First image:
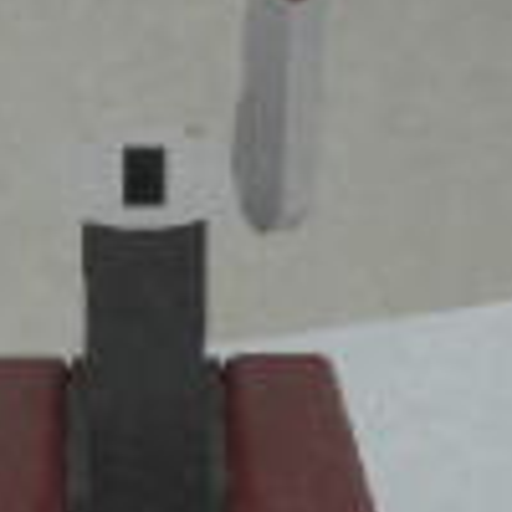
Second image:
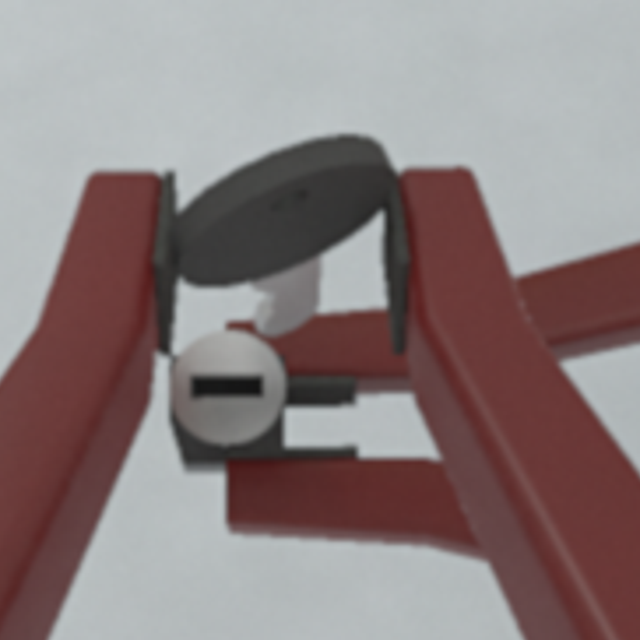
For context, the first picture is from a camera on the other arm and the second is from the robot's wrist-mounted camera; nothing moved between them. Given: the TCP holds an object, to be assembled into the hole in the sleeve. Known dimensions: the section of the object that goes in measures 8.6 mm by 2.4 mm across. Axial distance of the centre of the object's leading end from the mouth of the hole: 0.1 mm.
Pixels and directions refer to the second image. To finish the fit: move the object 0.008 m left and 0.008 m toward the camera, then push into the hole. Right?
Not yet. Roll the object 23° clockwise, as seen from its tail end. Then make that move, and guide it straight in.
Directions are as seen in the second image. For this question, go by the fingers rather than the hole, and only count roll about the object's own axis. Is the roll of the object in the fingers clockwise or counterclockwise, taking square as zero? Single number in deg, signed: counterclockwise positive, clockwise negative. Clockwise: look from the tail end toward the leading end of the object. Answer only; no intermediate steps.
23
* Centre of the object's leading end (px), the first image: (268, 223)
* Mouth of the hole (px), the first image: (144, 176)
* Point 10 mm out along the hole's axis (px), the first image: (143, 41)
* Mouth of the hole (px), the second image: (227, 386)
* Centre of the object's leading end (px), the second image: (283, 322)
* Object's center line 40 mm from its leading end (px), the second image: (282, 199)
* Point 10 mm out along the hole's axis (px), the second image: (223, 363)
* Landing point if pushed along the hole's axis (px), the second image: (283, 323)
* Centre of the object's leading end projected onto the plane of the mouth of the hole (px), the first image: (268, 225)
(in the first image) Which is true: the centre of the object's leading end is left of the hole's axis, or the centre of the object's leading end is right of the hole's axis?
Right
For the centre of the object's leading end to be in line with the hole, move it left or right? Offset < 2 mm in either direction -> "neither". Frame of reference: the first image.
Left
